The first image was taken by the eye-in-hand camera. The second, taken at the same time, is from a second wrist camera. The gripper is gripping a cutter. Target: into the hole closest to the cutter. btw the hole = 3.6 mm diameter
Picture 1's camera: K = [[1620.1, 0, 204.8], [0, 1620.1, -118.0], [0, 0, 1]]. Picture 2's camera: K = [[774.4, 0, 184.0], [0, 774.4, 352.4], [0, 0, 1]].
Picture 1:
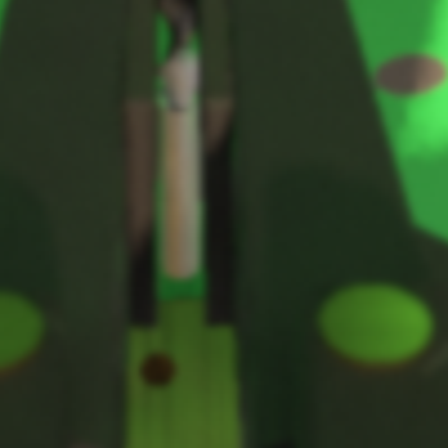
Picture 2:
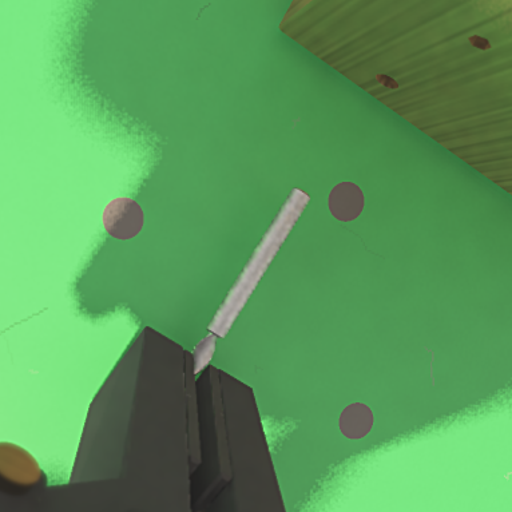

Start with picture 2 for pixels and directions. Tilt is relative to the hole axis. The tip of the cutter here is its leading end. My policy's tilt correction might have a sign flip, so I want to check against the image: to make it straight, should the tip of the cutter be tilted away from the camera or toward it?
The tip should be tilted away from the camera.
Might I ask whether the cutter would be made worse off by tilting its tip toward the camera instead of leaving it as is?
Yes
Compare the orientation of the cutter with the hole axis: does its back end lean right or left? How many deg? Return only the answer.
Left, 3 degrees
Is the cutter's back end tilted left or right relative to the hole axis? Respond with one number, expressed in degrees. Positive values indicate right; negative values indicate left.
-3
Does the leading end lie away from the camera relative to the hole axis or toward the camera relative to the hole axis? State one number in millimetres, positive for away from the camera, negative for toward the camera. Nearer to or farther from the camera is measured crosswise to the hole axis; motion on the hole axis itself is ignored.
-0.5
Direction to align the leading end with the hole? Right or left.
Right
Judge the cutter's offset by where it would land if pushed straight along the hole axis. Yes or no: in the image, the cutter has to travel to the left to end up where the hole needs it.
No
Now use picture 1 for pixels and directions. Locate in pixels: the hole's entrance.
(157, 369)
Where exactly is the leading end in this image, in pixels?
(180, 264)
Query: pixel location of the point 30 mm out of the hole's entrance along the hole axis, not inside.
(139, 212)
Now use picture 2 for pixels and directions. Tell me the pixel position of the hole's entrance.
(387, 81)
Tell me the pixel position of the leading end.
(302, 192)
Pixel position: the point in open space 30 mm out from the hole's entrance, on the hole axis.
(286, 263)
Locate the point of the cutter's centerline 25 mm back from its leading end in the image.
(211, 339)
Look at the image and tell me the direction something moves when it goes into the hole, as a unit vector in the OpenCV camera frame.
[0.48, -0.88, -0.01]
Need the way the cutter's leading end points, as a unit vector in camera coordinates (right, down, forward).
[0.53, -0.85, -0.06]
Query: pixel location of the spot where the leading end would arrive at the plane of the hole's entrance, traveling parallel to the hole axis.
(369, 70)
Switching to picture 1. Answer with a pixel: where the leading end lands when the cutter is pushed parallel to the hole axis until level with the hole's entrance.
(188, 364)
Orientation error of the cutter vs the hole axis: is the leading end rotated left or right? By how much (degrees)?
Left, 2 degrees
